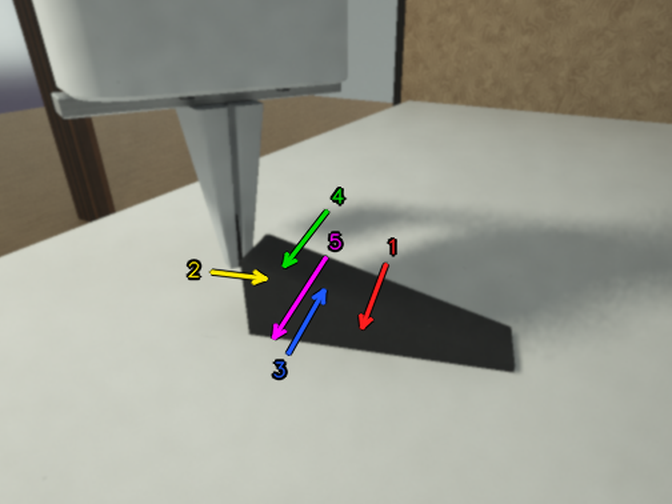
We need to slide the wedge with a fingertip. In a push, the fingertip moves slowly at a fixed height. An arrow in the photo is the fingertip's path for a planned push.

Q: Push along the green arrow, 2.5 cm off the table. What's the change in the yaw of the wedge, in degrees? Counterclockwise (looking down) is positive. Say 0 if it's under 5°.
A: 19
